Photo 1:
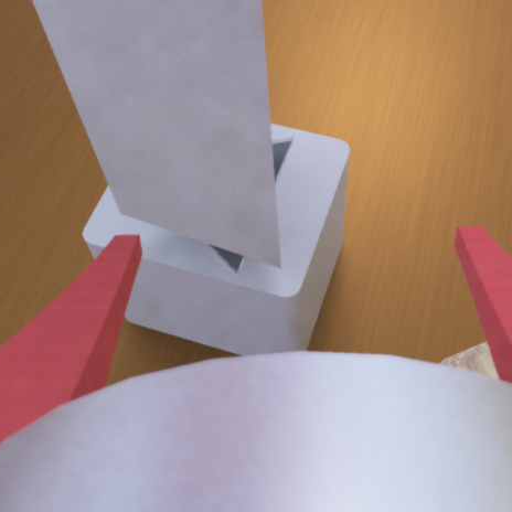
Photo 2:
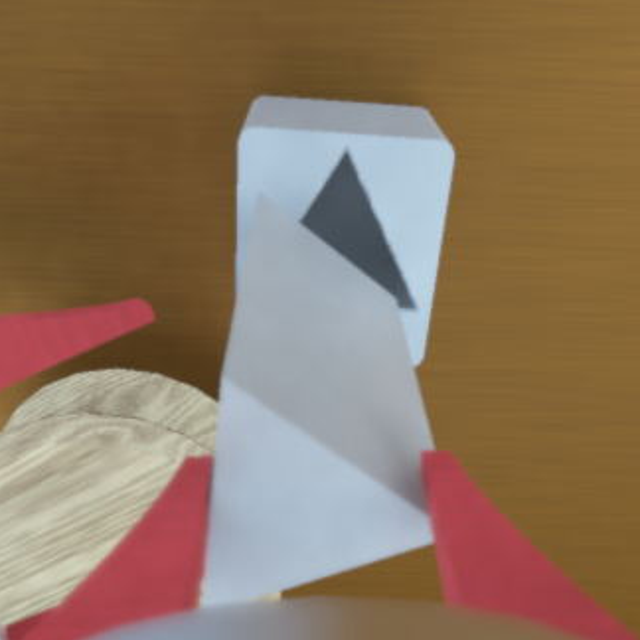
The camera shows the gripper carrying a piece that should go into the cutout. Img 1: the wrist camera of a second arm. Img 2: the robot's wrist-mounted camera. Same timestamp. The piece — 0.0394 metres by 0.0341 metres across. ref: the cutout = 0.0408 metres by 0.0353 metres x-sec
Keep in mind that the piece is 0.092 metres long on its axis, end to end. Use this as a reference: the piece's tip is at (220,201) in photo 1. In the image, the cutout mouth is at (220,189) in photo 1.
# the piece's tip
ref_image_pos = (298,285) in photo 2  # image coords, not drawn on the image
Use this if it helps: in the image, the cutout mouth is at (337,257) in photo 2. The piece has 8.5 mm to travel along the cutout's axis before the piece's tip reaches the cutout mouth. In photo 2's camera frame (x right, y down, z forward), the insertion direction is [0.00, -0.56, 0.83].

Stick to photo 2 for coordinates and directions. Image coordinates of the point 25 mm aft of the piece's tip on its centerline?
(297,327)
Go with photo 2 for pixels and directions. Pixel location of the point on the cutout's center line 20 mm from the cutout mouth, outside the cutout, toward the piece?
(339,287)
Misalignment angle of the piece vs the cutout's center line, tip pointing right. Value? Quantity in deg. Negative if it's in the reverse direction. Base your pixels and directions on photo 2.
0
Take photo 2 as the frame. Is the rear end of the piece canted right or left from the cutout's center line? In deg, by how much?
0°
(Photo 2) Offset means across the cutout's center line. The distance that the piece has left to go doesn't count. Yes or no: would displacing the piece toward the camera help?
Yes
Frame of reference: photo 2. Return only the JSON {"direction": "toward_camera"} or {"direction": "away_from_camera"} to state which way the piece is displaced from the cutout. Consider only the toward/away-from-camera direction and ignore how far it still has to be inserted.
{"direction": "away_from_camera"}
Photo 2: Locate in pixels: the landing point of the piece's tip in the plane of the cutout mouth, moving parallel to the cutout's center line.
(299,272)
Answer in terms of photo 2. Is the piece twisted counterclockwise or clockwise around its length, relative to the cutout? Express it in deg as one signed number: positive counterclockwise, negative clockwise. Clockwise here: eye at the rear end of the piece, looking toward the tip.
26
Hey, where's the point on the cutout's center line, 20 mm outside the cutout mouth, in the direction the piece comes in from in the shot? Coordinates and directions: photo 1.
(210,134)
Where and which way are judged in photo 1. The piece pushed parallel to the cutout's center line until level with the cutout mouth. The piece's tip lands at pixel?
(224,222)
